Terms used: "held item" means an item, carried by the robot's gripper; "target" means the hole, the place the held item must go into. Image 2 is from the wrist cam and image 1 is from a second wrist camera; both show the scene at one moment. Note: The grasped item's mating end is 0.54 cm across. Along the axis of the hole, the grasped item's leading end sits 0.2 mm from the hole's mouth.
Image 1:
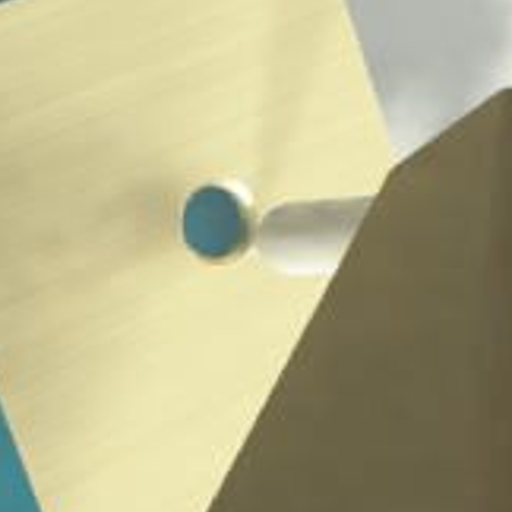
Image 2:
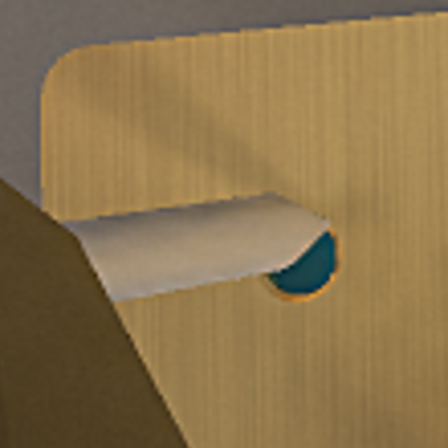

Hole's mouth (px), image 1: (218, 221)
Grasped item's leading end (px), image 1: (254, 239)
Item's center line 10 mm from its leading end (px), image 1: (302, 237)
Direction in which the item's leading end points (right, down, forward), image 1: [-0.47, 0.04, 0.88]
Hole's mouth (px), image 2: (296, 256)
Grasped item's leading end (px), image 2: (326, 223)
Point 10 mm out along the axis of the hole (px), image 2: (239, 252)
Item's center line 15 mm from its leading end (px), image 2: (220, 240)
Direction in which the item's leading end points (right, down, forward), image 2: [0.62, -0.09, 0.78]
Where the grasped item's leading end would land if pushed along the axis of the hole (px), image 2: (327, 223)
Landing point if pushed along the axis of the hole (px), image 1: (253, 239)
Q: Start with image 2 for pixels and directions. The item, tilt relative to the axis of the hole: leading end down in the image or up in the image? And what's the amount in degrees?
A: 7° up
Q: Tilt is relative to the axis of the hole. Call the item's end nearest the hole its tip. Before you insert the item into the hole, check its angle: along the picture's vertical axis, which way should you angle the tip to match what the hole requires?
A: Down
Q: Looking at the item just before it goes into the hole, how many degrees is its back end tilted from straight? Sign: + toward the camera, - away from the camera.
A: -5°
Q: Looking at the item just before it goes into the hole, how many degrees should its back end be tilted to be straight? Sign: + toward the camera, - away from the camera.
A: +5°
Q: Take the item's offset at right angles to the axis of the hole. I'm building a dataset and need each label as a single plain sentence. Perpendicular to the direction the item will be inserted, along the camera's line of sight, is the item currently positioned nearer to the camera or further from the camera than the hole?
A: It is positioned nearer to the camera.
